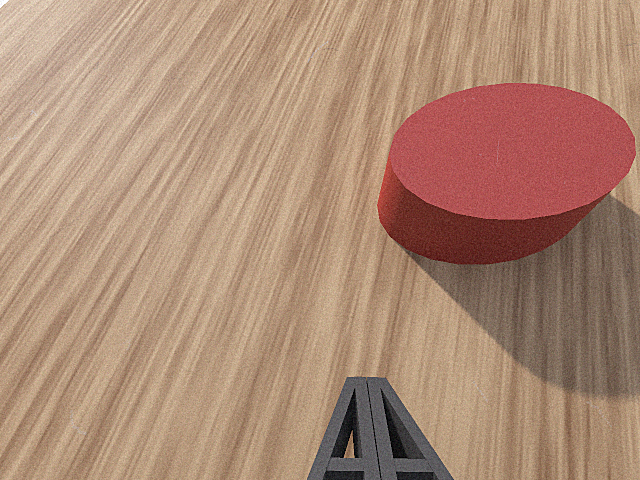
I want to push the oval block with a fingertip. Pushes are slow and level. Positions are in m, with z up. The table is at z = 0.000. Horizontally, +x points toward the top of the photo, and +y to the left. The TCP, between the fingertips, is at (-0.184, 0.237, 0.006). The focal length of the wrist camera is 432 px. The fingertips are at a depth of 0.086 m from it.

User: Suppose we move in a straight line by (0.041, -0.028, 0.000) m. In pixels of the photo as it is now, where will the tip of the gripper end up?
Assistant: (468, 222)

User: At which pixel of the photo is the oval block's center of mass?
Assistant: (496, 173)

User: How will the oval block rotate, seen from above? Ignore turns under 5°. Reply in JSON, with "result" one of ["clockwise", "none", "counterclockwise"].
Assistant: {"result": "none"}

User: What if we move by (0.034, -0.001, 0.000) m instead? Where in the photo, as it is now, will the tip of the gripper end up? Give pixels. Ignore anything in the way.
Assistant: (362, 248)
